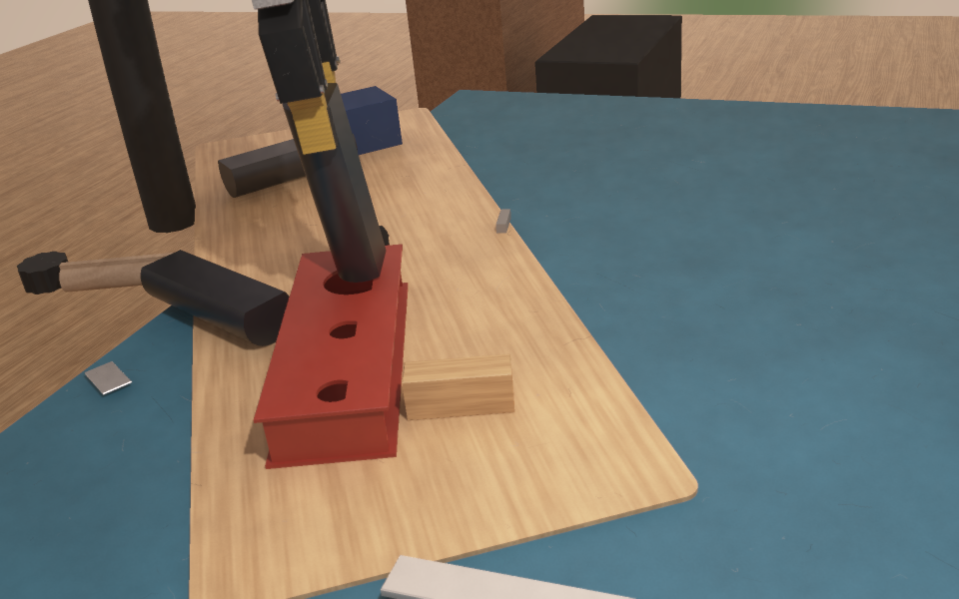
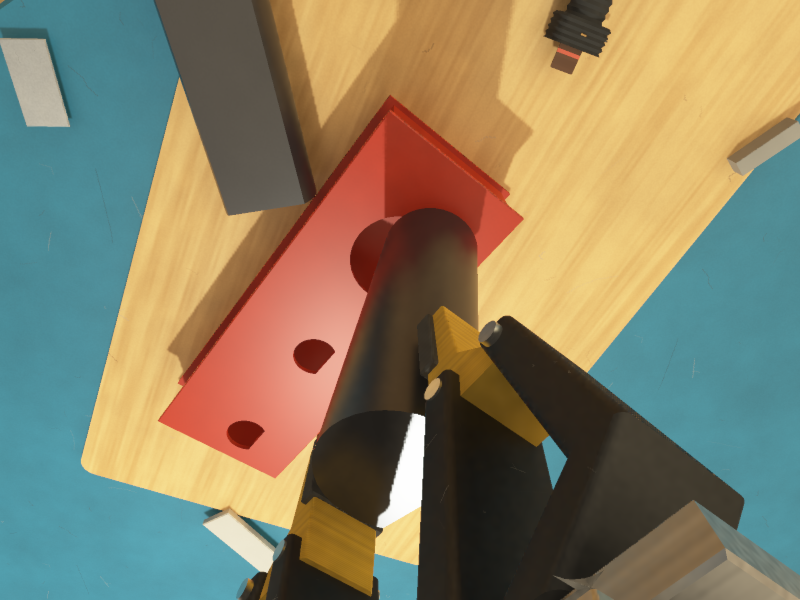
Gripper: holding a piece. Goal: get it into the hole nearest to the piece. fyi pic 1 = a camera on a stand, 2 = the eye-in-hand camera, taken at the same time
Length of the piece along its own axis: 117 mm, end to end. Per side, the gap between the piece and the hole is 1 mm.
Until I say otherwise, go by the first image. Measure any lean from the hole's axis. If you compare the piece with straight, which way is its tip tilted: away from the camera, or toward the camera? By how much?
Away from the camera, 4 degrees
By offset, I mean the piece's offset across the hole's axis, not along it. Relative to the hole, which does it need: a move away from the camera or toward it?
toward
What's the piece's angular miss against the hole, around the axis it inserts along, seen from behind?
6 degrees clockwise
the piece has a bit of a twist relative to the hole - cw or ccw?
cw
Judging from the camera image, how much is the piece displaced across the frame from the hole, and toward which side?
8.9 mm toward the right
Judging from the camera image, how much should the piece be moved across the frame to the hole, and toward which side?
8.9 mm toward the left
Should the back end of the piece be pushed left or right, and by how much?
Right, 7°
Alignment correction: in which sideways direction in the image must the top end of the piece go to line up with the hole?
Right
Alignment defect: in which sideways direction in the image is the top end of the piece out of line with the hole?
Left
